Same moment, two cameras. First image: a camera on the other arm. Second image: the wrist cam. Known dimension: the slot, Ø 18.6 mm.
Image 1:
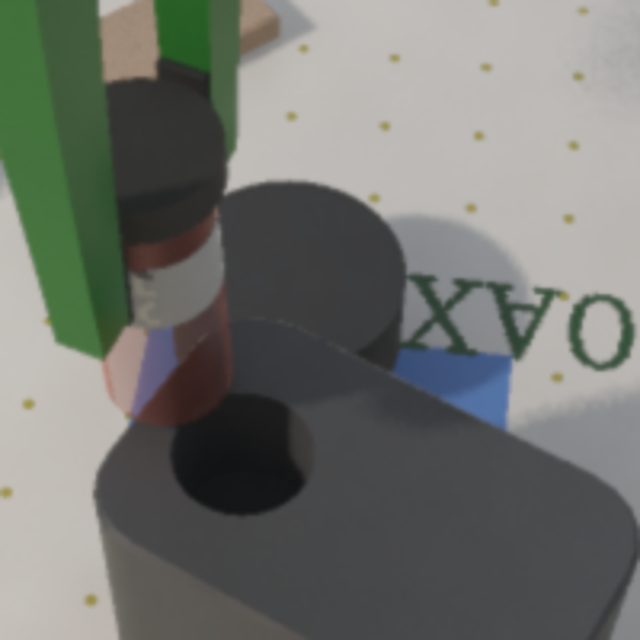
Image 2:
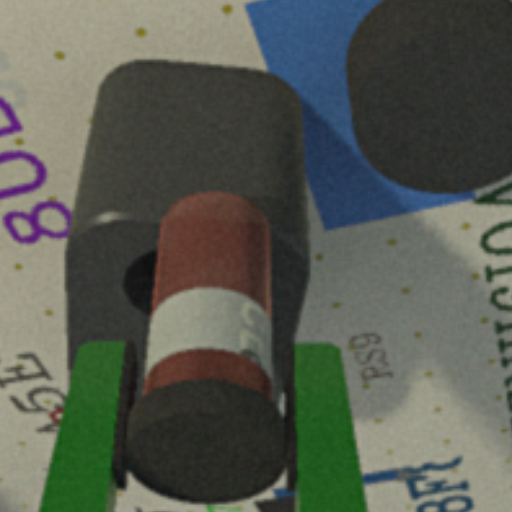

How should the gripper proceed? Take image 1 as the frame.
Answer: Shift the held sample tube 0.0088 m right and 0.0123 m to the near side. Then guide it straight in.
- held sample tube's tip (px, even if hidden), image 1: (169, 376)
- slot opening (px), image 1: (242, 453)
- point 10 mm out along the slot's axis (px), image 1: (241, 409)
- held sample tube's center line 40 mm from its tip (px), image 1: (137, 164)
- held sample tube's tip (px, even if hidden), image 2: (215, 229)
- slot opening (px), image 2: (178, 286)
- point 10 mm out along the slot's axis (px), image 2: (175, 333)
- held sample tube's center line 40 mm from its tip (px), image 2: (206, 440)
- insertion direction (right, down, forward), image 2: [0.00, -0.69, 0.72]
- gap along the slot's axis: 0.0004 m
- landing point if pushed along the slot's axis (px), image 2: (215, 227)
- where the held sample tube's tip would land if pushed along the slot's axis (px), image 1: (169, 378)
